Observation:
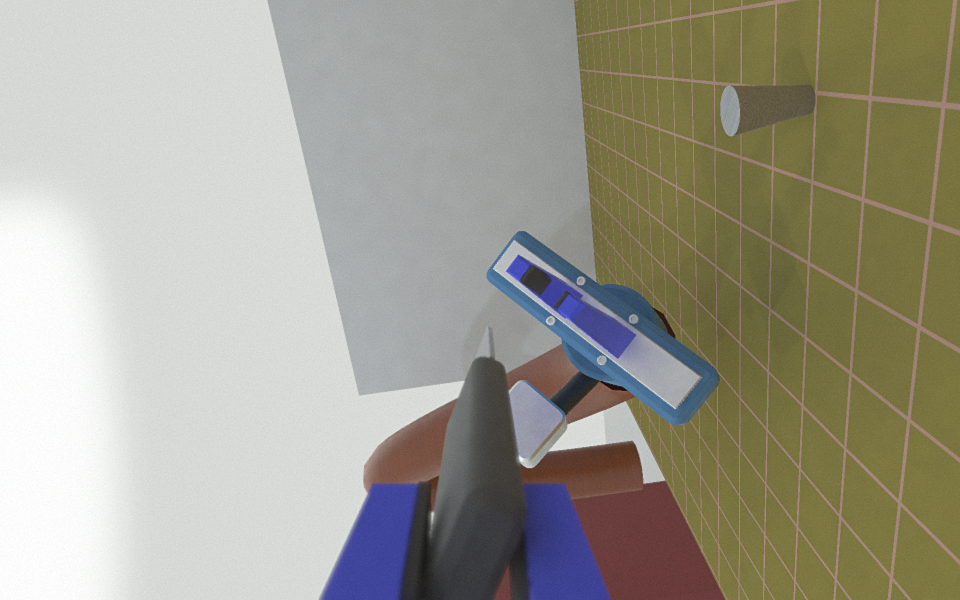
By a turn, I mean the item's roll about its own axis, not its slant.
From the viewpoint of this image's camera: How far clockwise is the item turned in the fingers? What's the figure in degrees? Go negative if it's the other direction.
+21.3

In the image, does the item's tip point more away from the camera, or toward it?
away
